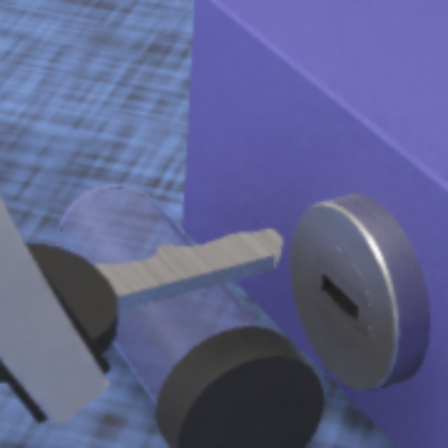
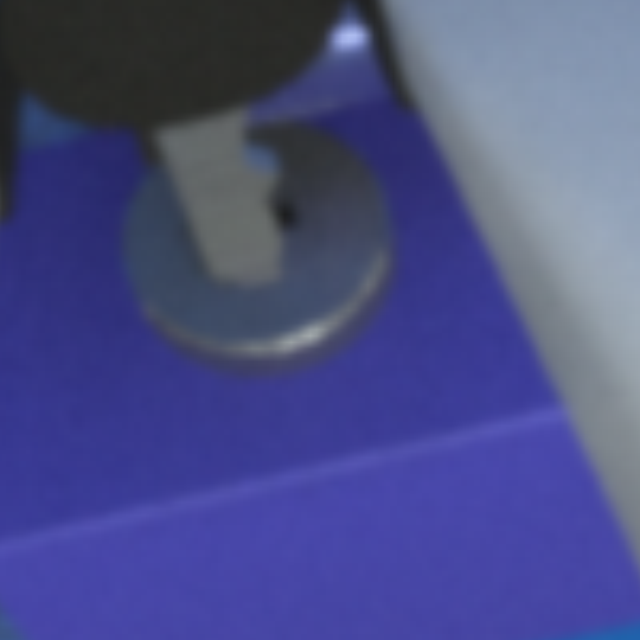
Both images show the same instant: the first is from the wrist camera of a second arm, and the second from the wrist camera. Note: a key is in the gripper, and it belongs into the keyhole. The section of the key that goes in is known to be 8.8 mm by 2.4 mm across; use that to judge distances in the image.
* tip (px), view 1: (276, 240)
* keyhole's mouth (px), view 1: (340, 297)
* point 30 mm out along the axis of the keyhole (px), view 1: (151, 351)
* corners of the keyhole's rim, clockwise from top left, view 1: (323, 272), (359, 306), (357, 323), (321, 289)
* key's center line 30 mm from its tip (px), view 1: (76, 293)
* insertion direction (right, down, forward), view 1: [0.89, -0.22, 0.39]
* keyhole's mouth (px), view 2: (252, 226)
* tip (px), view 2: (264, 270)
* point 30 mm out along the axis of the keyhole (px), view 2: (187, 45)
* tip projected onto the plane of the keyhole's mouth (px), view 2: (285, 330)
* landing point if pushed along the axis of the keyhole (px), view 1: (346, 222)
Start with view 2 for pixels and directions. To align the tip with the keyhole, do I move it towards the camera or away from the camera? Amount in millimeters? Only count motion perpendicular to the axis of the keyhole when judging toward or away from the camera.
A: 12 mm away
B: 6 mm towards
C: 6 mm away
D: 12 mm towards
A
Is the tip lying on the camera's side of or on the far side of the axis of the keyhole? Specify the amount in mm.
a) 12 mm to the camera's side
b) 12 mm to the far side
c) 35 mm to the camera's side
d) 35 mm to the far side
a
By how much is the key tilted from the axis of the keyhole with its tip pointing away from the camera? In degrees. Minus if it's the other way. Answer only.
0
